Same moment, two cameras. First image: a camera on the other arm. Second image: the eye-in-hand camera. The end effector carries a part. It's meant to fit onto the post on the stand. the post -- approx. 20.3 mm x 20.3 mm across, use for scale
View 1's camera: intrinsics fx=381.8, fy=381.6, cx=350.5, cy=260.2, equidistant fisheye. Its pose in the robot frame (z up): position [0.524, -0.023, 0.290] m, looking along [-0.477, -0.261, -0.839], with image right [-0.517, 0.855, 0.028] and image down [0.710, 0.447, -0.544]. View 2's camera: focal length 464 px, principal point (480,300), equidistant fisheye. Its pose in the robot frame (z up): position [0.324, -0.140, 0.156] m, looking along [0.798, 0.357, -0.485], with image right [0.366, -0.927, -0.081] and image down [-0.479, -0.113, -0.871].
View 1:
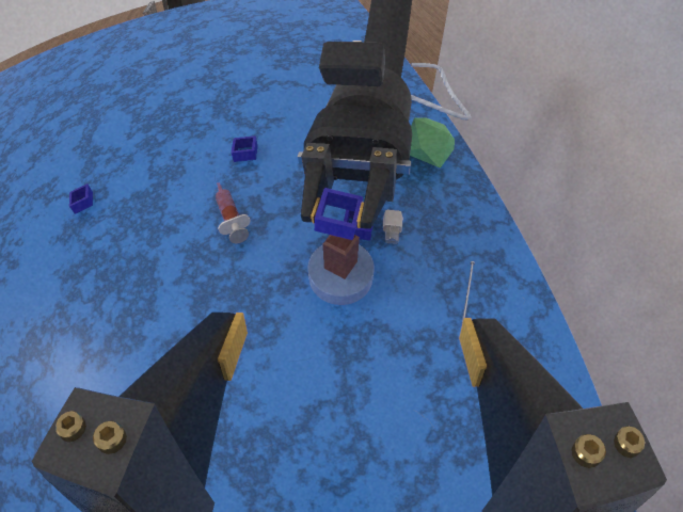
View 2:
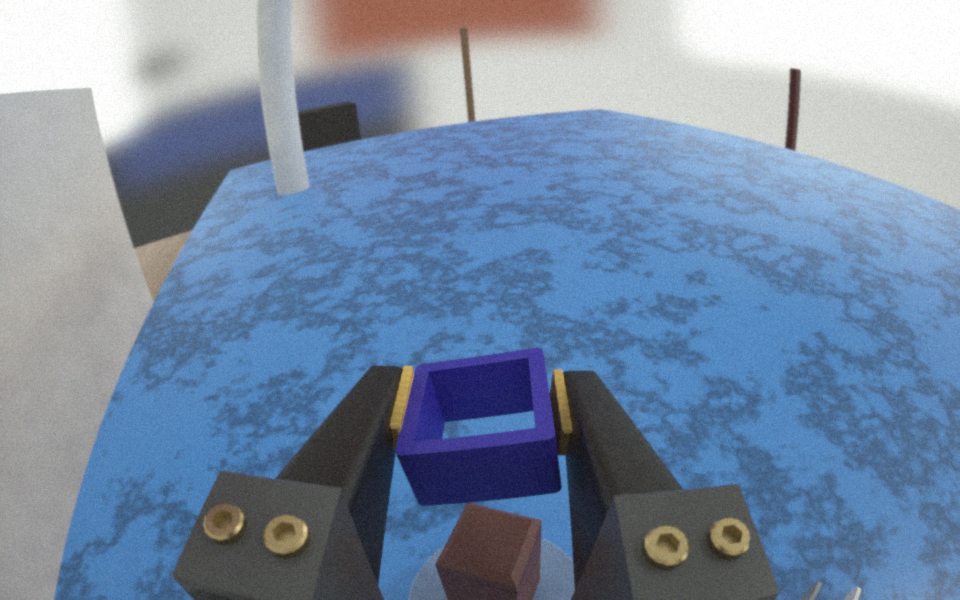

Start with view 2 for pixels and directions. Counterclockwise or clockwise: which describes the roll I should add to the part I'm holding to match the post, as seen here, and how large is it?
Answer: Clockwise, 19.5°.
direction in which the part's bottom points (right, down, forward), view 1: [-0.13, 0.49, 0.86]
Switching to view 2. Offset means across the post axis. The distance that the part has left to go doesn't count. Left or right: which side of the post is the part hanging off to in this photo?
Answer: right
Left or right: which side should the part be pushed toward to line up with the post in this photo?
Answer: left
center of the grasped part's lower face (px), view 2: (489,450)
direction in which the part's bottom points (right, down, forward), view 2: [0.19, 0.88, 0.44]
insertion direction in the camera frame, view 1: [-0.03, 0.54, 0.84]
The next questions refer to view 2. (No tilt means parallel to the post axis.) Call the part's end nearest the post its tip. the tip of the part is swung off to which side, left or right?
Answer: right
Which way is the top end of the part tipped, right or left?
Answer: It's tipped left.
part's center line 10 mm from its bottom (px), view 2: (480,414)
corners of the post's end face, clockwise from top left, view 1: (337,227), (356,236), (344,251), (326,241)
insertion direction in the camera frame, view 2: [0.08, 0.87, 0.49]
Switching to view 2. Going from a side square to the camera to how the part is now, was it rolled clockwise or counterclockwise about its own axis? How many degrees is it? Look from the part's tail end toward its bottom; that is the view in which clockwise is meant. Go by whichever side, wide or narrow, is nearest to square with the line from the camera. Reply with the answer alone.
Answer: 11.2° clockwise
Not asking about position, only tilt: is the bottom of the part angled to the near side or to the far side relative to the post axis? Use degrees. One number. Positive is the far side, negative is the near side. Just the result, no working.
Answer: -2.8
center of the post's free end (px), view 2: (489,538)
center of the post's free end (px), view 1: (341,238)
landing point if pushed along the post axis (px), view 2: (497,523)
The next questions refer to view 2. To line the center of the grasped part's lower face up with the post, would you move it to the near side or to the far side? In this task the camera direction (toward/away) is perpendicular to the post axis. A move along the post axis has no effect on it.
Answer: near side
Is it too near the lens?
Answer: No
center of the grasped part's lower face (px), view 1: (337,219)
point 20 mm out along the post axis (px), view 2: (483,490)
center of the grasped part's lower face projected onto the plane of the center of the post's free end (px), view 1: (337,243)
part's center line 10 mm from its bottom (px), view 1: (339,211)
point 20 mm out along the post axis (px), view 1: (341,222)
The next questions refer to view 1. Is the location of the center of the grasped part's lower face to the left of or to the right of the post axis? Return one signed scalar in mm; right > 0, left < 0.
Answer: -2.7
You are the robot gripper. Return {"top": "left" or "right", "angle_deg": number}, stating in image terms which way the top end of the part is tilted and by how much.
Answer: {"top": "right", "angle_deg": 5.8}
